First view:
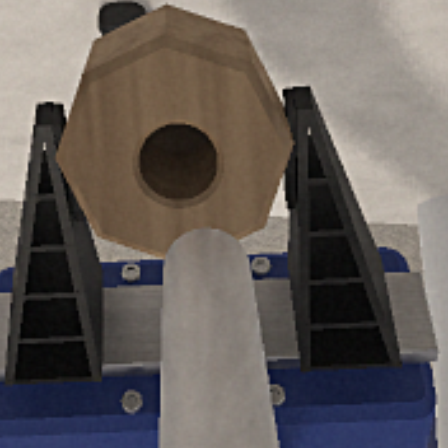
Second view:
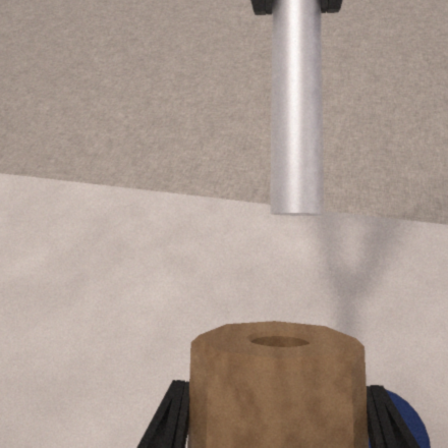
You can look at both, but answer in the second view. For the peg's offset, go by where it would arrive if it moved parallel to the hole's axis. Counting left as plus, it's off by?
-4.5 mm
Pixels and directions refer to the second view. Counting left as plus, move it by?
4.5 mm
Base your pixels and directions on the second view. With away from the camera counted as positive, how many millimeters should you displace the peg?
5.5 mm
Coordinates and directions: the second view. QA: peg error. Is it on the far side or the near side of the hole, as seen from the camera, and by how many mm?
Near side, 5.5 mm
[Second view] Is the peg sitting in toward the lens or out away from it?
in
